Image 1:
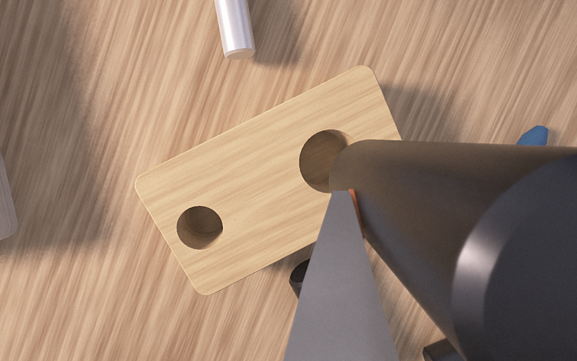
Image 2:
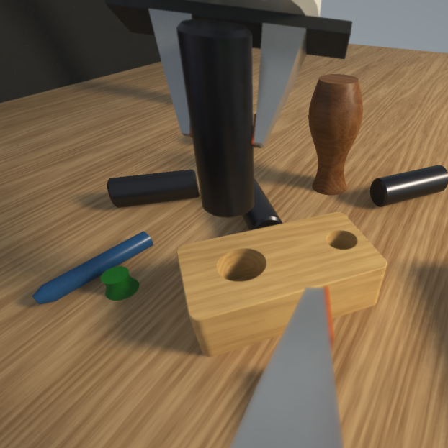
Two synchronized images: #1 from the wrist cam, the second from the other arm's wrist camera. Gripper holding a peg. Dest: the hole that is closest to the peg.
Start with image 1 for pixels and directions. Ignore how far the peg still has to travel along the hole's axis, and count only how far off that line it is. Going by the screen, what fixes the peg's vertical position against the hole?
Bring it higher
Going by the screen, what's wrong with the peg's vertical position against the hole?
It's low
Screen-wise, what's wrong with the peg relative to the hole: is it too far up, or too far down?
It's too far down on the screen.
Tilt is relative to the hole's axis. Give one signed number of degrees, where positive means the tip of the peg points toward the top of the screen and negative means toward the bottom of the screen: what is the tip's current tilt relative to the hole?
2
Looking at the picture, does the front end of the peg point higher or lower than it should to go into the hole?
higher
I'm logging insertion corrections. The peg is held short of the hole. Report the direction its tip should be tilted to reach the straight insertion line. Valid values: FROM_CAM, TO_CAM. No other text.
TO_CAM
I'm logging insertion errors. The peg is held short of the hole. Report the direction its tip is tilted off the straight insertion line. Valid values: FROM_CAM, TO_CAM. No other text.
FROM_CAM
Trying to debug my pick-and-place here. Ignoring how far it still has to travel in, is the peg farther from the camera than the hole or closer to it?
Farther
